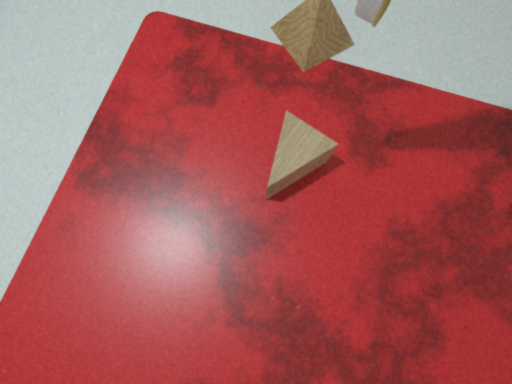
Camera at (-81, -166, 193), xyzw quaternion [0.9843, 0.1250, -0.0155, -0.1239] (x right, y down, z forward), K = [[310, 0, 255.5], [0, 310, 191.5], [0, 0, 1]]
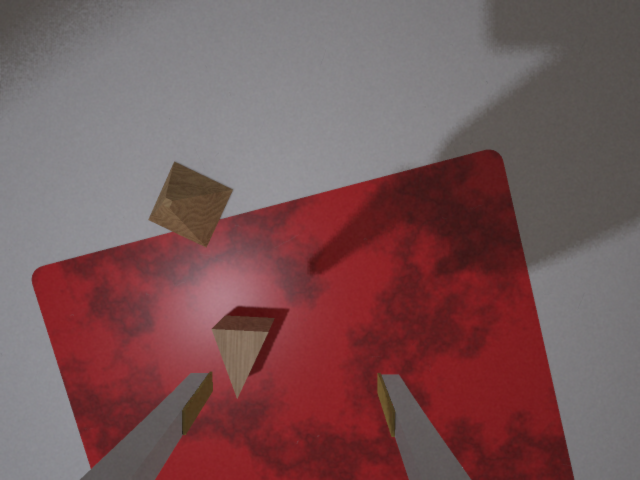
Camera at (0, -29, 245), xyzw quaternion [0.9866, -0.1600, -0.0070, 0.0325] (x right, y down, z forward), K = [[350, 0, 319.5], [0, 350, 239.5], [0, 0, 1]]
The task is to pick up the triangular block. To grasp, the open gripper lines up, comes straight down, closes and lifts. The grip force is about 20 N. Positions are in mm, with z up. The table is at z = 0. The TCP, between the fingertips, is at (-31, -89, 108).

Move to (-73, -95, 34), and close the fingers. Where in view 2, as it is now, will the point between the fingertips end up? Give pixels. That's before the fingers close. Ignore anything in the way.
(242, 356)

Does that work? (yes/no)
no

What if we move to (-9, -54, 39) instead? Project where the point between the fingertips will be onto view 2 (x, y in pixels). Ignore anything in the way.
(319, 261)

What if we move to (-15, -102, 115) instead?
(344, 409)

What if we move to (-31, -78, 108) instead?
(286, 357)

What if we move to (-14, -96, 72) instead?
(335, 352)

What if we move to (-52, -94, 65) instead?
(265, 364)

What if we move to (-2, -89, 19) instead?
(347, 304)

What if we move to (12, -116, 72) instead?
(397, 373)
